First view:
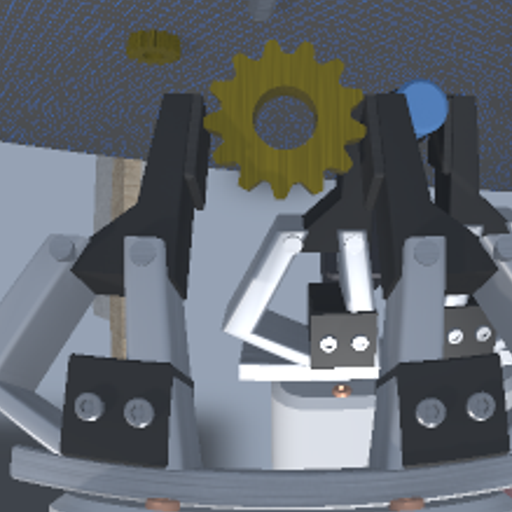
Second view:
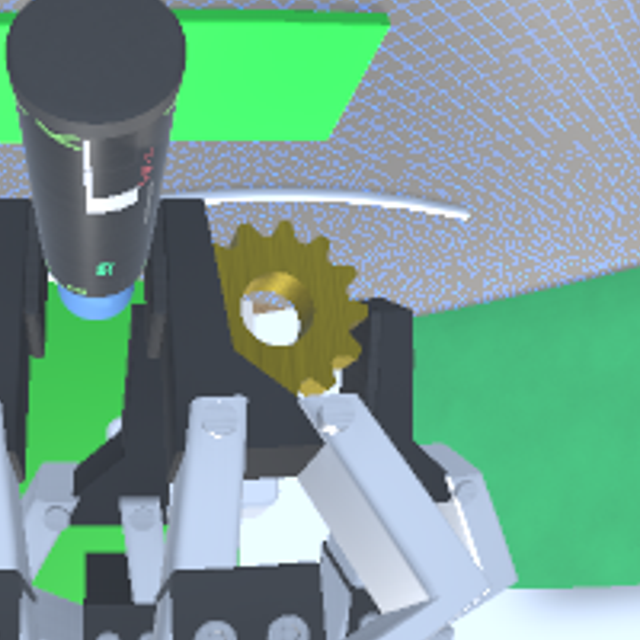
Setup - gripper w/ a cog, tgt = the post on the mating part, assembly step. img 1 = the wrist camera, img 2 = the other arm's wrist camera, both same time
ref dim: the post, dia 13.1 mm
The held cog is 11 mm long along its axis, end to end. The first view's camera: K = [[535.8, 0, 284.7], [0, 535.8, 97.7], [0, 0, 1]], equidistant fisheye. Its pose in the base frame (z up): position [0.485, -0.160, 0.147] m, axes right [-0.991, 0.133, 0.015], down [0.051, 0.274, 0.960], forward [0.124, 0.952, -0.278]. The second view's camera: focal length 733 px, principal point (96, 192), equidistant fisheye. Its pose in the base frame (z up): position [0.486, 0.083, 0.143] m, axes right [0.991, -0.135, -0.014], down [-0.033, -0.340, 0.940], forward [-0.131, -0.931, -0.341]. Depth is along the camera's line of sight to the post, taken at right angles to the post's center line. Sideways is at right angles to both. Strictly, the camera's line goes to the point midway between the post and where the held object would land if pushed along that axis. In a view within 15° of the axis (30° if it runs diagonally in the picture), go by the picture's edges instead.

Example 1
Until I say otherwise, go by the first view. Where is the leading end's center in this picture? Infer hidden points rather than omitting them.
(285, 125)

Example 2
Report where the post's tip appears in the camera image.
(422, 105)

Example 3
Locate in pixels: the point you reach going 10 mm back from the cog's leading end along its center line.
(285, 118)

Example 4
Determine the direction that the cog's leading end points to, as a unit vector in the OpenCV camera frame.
[0.00, 0.19, 0.98]

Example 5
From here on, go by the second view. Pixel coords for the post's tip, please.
(95, 285)

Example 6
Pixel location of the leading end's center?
(278, 308)

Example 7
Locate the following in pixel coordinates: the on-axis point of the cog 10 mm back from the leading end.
(265, 323)

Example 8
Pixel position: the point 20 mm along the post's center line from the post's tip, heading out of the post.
(95, 316)

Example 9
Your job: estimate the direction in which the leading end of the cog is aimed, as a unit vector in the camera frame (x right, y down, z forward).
[0.00, -0.42, -0.91]

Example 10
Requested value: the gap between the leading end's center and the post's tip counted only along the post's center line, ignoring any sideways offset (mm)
0.2 mm

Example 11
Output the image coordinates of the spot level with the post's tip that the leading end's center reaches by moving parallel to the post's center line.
(278, 308)

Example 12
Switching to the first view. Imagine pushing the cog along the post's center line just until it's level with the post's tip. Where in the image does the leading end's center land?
(285, 125)

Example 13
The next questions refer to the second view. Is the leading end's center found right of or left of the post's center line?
Right
